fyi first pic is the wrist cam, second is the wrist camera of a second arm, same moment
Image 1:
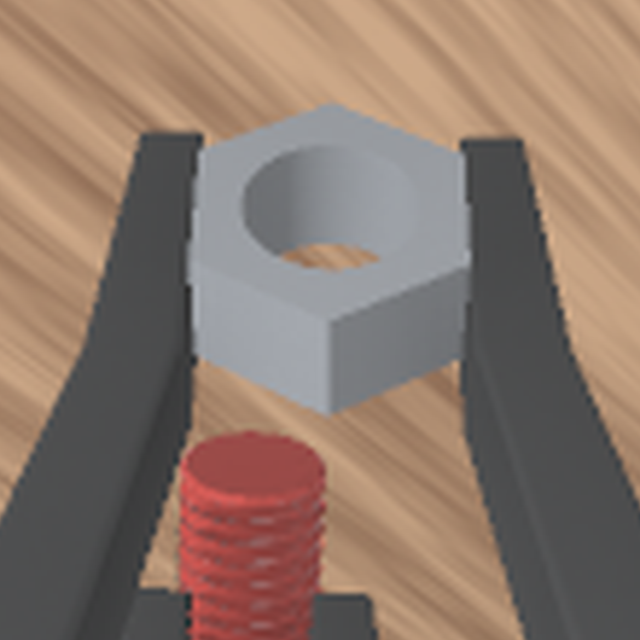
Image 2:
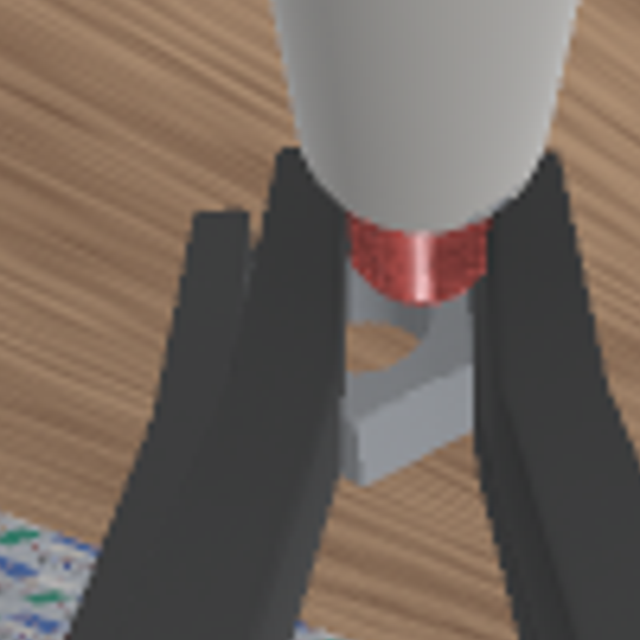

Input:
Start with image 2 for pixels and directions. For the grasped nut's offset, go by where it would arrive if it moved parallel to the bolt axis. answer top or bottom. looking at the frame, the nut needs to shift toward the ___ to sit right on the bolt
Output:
top
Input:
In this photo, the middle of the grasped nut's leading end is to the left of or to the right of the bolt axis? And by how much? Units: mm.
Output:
5.3 mm left
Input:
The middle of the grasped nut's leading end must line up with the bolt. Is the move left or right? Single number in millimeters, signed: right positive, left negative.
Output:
5.3
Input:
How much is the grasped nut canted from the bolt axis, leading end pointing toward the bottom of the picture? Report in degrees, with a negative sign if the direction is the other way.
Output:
-24
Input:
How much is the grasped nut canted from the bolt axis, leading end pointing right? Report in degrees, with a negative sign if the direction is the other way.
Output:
-2
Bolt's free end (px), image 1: [253, 463]
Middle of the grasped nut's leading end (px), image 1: [329, 304]
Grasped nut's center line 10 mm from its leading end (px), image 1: [330, 207]
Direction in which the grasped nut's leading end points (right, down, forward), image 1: [-0.02, 0.69, 0.73]
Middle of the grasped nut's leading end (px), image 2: [358, 311]
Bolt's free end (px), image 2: [420, 233]
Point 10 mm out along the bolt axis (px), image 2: [420, 263]
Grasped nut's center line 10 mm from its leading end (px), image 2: [364, 377]
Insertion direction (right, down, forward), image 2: [-0.02, -0.23, -0.97]
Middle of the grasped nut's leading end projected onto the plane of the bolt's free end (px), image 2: [352, 270]
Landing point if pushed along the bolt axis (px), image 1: [320, 483]
